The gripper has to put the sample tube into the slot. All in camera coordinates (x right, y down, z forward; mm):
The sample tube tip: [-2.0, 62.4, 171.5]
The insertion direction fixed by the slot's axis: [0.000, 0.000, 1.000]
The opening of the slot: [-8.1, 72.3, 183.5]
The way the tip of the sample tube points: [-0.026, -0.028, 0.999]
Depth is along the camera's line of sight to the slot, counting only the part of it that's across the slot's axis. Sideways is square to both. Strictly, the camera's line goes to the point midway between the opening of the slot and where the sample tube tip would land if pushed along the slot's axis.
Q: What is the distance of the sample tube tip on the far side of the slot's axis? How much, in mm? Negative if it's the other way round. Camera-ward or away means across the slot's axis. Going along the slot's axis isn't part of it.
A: -10.3

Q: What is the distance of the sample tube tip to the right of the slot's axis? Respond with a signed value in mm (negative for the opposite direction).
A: 5.4

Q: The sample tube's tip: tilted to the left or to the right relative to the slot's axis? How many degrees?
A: left, 1.6°

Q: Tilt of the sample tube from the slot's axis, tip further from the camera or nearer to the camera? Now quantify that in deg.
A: nearer, 1.5°
